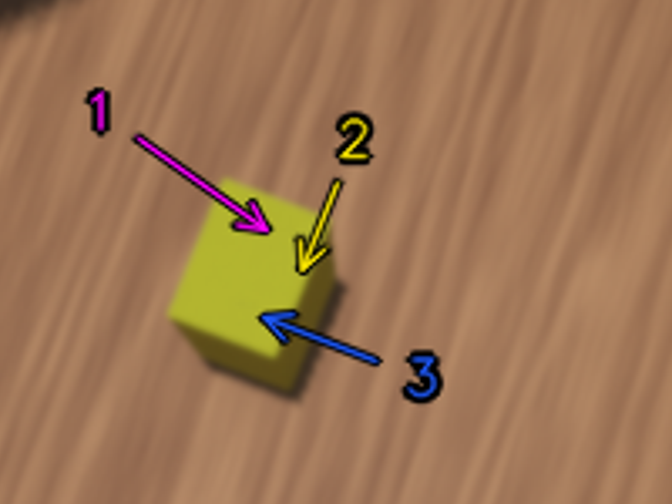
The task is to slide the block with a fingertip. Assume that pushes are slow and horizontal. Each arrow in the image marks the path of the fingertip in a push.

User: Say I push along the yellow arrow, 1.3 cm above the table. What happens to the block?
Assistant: It slides, and turns clockwise by about 25° (seen from above).
